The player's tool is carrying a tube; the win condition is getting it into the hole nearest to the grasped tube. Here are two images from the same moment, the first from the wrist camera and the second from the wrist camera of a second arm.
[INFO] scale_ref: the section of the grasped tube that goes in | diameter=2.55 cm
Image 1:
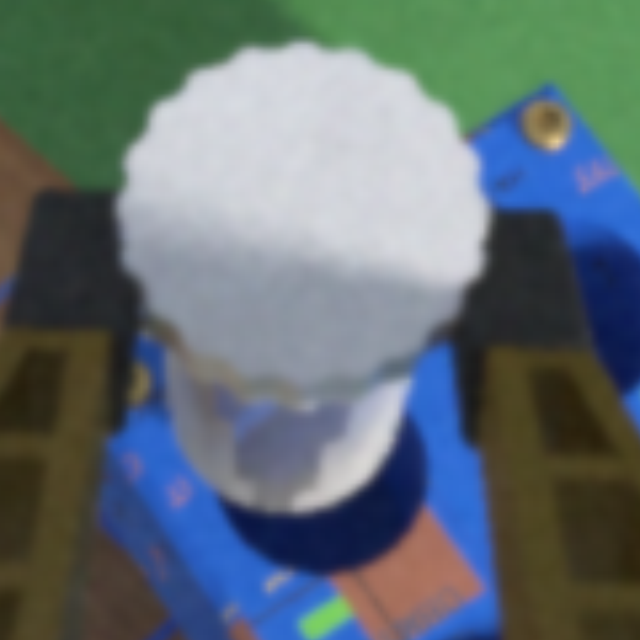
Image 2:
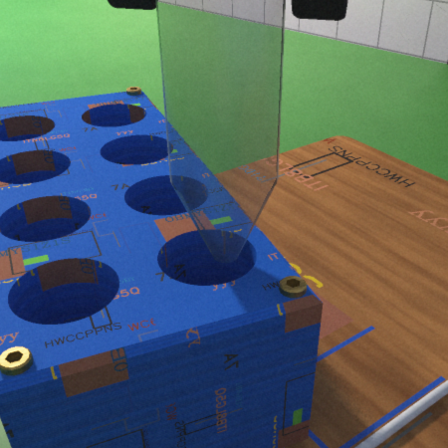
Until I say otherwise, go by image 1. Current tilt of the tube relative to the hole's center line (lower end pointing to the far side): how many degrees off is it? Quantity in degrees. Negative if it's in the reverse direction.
0

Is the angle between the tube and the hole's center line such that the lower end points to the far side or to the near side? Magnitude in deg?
0 degrees

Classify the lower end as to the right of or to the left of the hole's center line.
Left

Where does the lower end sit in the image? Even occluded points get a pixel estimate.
(278, 456)

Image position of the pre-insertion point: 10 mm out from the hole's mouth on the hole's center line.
(325, 446)

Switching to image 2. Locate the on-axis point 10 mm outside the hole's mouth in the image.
(206, 223)

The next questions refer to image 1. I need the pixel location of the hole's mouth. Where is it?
(321, 469)

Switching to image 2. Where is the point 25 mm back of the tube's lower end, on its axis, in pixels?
(224, 168)

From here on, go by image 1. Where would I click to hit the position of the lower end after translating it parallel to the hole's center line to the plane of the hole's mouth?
(278, 459)

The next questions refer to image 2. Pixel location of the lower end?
(225, 256)

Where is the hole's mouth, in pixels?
(207, 255)

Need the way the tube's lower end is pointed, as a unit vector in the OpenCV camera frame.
[-0.01, 0.81, 0.59]

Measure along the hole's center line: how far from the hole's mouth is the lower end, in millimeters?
1.3 mm

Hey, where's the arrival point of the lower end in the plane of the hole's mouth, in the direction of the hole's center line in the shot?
(225, 260)
